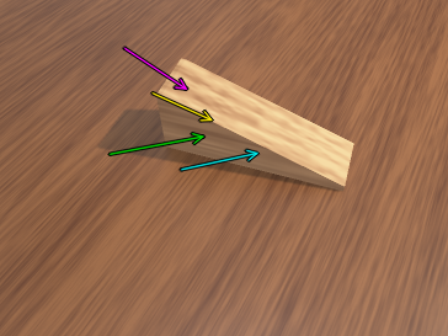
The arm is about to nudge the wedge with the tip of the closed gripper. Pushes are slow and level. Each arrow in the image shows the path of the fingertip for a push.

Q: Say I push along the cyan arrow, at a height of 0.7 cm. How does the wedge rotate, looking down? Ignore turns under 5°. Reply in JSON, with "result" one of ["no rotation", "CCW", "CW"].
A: {"result": "CCW"}
